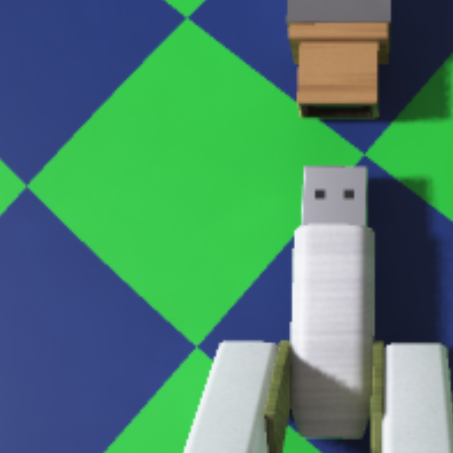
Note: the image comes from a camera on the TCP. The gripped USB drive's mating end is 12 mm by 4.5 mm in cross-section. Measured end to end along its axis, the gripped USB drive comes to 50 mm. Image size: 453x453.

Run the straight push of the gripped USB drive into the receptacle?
Yes. It's lined up and straight, so push it straight in.
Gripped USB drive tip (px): (336, 169)
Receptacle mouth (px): (338, 111)
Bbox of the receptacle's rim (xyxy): [304, 105, 371, 116]
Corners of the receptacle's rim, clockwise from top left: (304, 105), (370, 105), (371, 116), (306, 116)
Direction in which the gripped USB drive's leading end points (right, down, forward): [0.00, -0.92, 0.40]
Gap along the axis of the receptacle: 12.1 mm
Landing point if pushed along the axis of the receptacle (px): (337, 111)
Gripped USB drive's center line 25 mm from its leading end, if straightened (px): (333, 299)
